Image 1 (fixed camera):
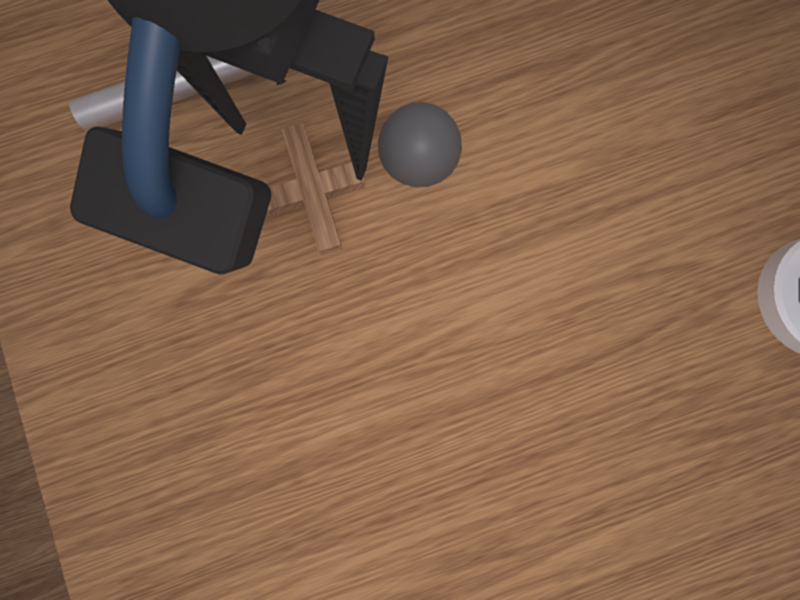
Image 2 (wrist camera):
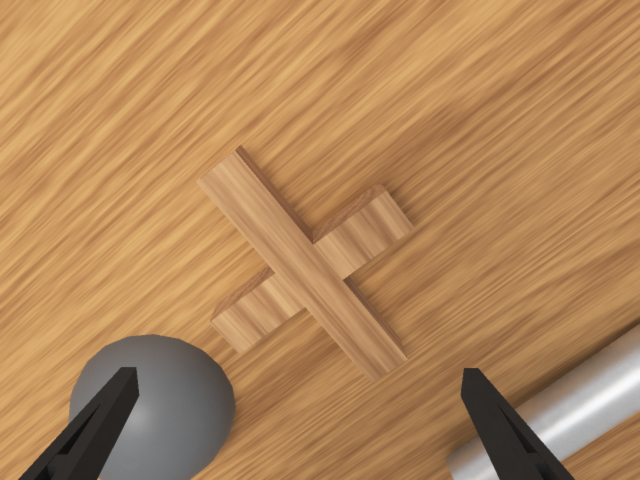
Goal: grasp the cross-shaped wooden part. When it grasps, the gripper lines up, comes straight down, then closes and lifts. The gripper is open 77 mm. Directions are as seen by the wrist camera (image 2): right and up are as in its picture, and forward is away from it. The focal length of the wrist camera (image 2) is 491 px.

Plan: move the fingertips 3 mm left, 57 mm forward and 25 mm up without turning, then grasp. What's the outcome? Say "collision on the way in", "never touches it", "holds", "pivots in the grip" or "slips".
holds
